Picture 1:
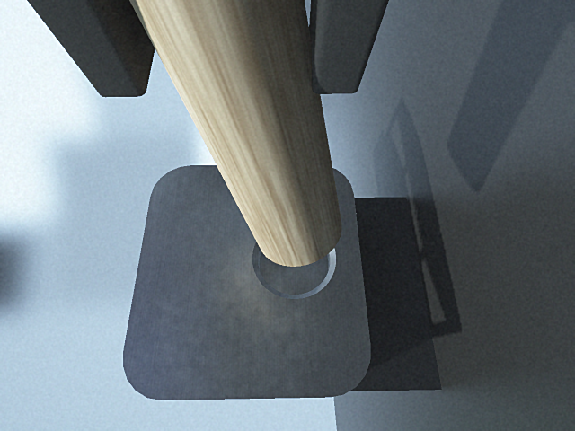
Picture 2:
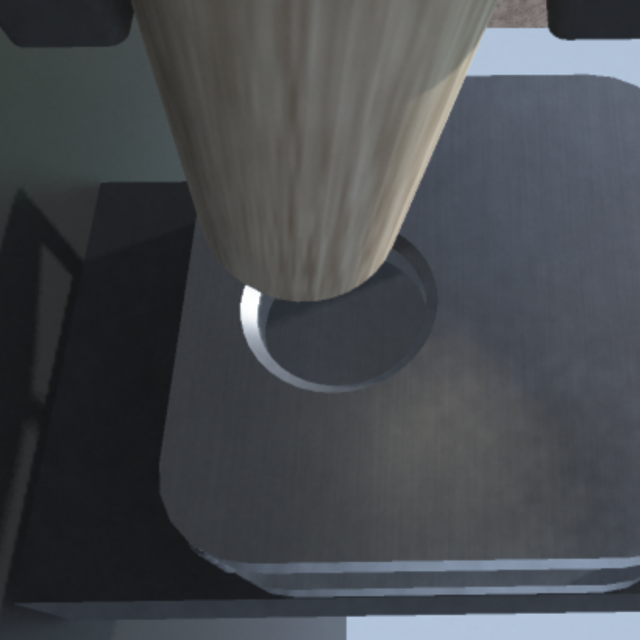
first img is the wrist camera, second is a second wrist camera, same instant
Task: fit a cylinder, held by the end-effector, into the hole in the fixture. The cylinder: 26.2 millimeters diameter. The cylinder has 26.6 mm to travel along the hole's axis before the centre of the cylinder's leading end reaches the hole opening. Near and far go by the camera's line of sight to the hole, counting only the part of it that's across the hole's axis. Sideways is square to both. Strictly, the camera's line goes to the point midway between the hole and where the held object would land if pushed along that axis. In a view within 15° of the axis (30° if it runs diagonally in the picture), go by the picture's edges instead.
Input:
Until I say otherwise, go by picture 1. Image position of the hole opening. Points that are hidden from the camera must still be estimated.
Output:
(294, 256)

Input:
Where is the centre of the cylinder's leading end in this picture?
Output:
(298, 229)

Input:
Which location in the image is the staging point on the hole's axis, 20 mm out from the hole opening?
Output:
(295, 237)

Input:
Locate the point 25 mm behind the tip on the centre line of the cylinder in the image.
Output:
(278, 168)

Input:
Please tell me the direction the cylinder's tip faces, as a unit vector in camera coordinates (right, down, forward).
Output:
[0.23, 0.61, 0.76]

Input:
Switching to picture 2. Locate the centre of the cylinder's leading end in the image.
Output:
(301, 205)

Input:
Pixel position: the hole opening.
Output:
(339, 302)

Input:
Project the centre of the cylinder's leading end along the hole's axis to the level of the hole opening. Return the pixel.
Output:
(334, 302)

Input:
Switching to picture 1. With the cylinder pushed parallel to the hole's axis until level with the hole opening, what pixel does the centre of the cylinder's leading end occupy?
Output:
(296, 256)

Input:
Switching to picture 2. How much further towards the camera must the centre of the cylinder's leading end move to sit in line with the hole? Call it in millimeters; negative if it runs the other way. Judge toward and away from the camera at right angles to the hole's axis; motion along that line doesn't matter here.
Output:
0

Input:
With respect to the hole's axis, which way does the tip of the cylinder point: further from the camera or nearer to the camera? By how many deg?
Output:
further, 19 degrees

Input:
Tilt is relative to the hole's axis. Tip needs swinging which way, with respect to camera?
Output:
Toward the camera.

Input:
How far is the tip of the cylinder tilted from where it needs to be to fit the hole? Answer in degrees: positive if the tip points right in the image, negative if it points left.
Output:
-7°
